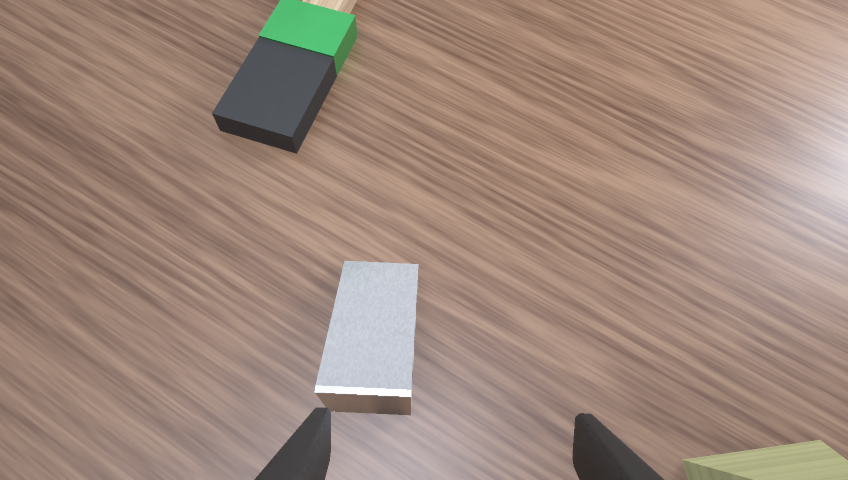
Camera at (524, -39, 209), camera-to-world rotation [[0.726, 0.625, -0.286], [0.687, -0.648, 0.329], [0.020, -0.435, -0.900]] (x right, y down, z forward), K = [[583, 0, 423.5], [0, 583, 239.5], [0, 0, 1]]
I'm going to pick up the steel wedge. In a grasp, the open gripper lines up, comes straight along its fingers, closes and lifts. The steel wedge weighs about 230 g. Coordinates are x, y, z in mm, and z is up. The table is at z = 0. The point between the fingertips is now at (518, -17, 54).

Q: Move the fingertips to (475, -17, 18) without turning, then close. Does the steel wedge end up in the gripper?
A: Yes.

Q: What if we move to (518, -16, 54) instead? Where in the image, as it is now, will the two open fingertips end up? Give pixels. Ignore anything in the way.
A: (333, 429) and (576, 434)

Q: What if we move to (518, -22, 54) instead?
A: (317, 446) and (562, 451)
